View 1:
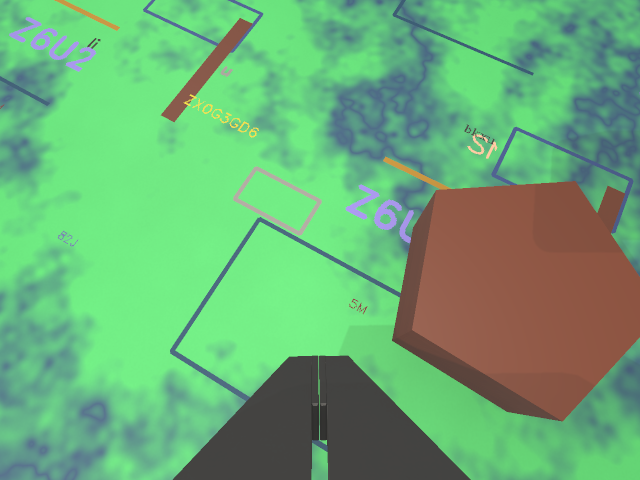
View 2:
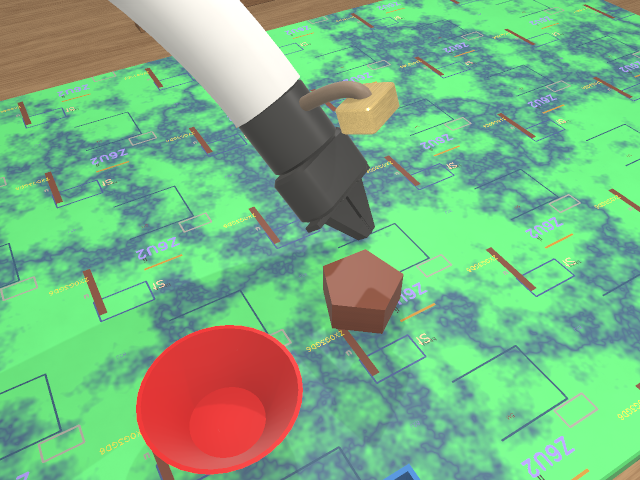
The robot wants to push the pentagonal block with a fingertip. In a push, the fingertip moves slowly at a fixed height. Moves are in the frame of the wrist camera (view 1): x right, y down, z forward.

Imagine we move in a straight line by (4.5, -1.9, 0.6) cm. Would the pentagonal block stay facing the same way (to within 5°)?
Yes.

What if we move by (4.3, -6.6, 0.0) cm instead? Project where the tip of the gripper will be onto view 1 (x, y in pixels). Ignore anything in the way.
(460, 156)

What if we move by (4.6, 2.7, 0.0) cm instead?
(469, 459)

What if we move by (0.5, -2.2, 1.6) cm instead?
(333, 291)

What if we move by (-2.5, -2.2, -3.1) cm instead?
(210, 318)

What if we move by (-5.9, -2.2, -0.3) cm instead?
(121, 300)

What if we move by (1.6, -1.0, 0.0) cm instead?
(371, 339)
